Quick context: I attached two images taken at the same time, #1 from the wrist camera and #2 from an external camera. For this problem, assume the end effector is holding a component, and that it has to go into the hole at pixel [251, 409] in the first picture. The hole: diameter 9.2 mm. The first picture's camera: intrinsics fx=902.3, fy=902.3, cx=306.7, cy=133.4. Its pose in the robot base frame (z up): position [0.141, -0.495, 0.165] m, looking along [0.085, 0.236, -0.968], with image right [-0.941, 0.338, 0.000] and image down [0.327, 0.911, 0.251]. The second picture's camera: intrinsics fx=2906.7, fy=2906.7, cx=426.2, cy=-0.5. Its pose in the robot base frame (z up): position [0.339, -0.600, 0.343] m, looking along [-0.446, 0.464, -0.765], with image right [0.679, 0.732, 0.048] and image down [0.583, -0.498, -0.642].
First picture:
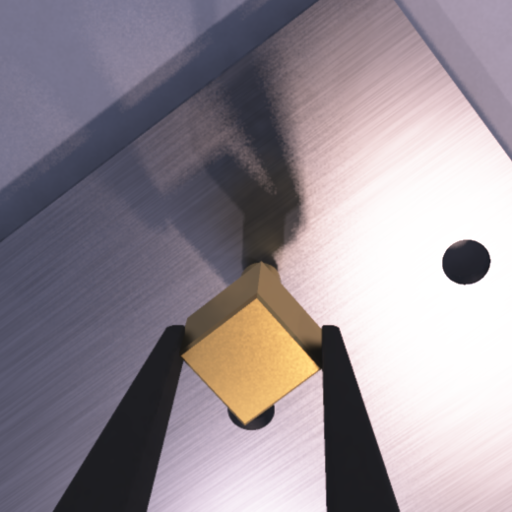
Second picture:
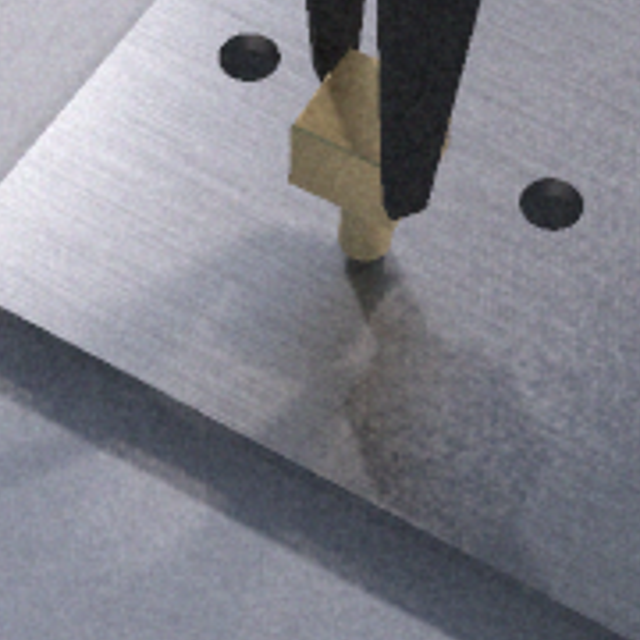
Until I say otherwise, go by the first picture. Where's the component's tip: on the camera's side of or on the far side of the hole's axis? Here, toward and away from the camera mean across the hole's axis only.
Camera's side

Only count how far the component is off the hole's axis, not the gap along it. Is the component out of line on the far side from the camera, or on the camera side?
On the camera side, 27.9 mm.
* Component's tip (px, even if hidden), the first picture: (260, 279)
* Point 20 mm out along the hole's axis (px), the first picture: (244, 472)
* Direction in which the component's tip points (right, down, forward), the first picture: [0.00, -0.25, 0.97]
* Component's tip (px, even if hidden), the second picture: (364, 243)
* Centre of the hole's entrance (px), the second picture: (551, 204)
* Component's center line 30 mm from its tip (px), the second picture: (372, 111)
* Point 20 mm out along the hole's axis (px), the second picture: (563, 118)
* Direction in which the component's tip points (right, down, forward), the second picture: [-0.05, 0.64, 0.76]
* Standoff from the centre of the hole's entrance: 1.6 mm
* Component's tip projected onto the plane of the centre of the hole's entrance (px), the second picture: (364, 249)
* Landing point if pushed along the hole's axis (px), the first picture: (261, 276)

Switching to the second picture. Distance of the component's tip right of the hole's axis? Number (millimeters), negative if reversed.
-25.6

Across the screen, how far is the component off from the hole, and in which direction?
25.6 mm to the left
